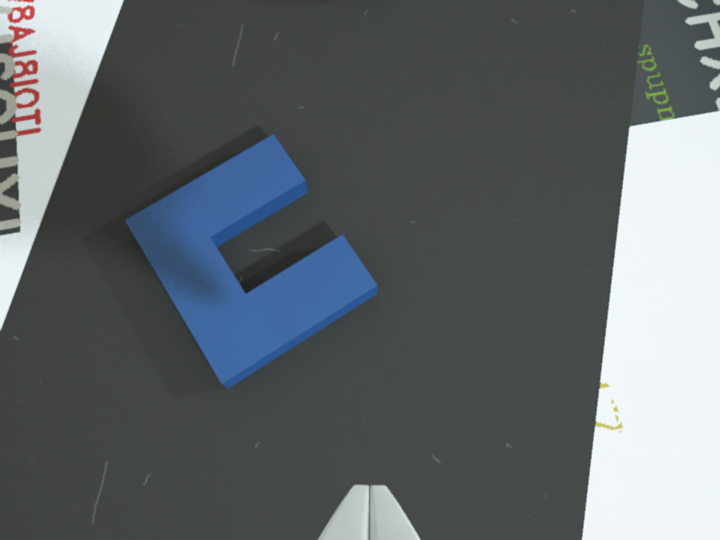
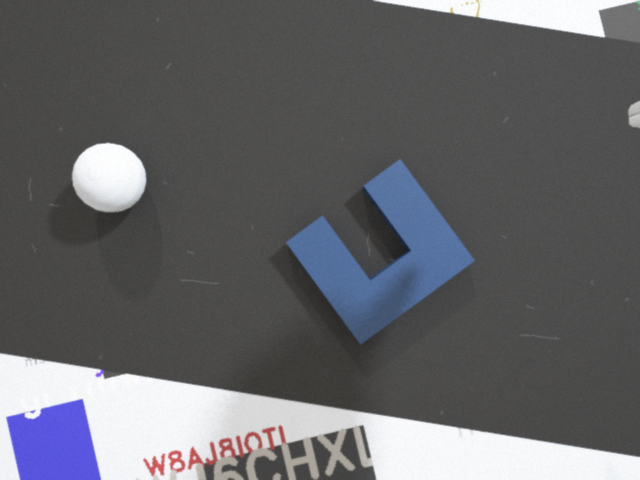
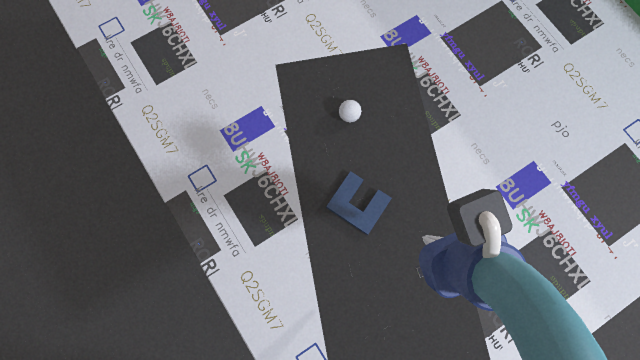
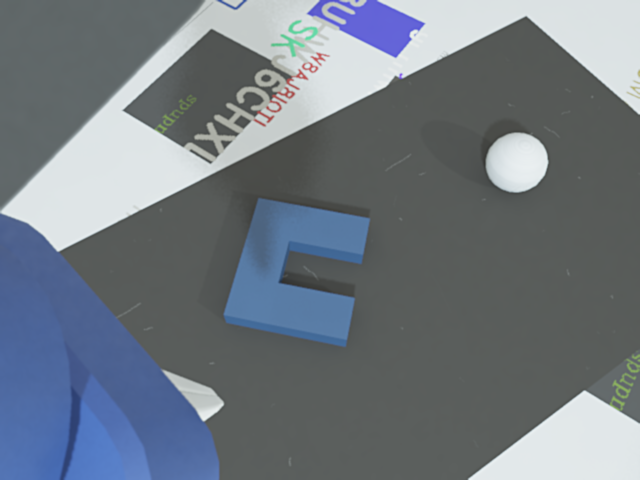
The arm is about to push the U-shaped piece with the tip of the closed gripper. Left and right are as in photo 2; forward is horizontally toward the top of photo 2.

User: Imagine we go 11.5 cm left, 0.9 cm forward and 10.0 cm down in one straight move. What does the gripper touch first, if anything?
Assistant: The table
